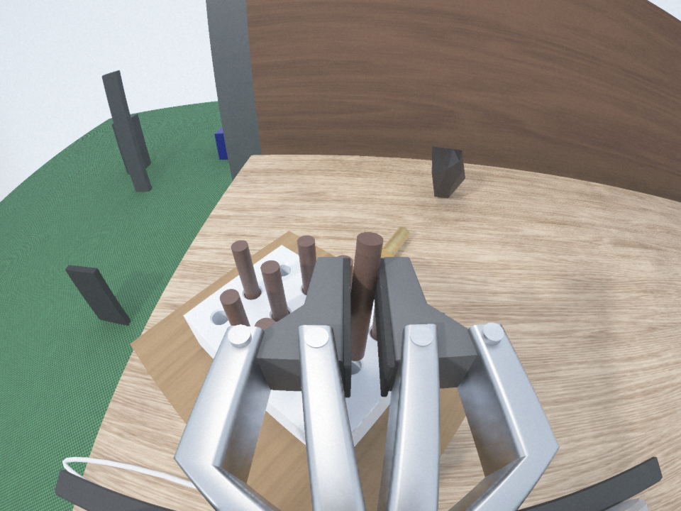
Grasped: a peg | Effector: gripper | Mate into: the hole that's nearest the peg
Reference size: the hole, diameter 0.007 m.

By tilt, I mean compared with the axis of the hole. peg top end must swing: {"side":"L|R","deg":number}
{"side":"L","deg":4}

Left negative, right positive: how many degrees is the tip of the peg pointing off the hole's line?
-4°

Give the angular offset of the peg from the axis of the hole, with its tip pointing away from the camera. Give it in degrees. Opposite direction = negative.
-9

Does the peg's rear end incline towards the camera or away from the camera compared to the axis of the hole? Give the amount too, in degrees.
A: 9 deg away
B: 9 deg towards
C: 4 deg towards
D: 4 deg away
A

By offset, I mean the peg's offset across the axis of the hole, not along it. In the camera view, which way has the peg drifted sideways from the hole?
To the right
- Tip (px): [354, 353]
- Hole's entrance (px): [350, 364]
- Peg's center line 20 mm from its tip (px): [361, 304]
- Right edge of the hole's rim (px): [361, 364]
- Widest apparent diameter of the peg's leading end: 20 px
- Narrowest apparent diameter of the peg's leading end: 15 px
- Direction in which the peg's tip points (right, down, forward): [-0.07, 0.83, 0.55]
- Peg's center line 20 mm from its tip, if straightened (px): [356, 312]
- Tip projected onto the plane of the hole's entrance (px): [353, 365]
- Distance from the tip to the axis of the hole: 1.0 mm
